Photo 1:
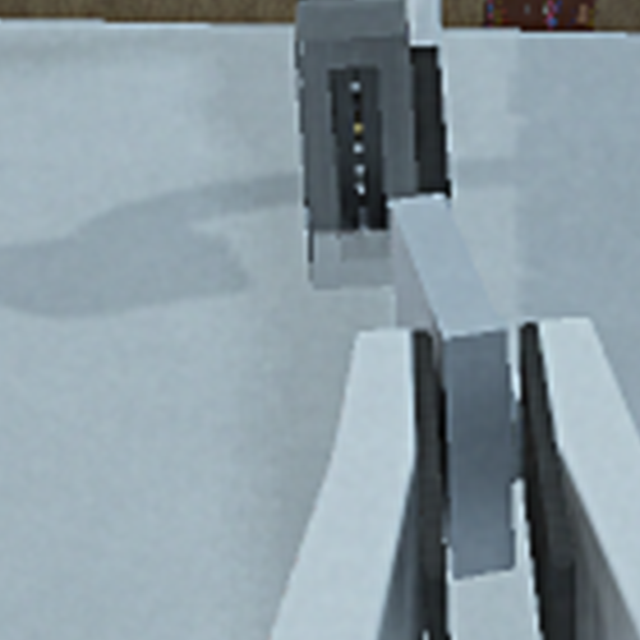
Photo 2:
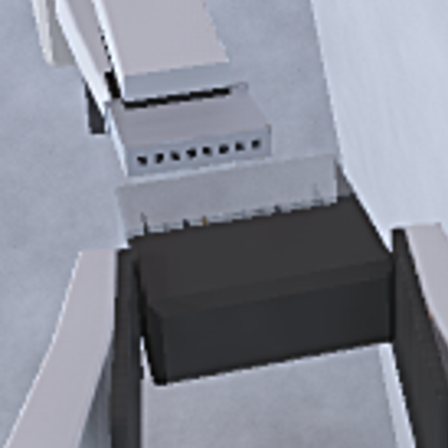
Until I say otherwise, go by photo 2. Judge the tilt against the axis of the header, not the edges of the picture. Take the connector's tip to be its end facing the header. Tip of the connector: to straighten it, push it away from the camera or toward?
Away

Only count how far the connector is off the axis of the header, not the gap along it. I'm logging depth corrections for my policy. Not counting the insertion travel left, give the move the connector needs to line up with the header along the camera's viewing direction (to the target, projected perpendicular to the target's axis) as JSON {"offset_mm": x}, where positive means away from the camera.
{"offset_mm": -5.7}

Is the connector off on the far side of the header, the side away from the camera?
Yes

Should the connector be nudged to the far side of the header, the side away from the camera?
No
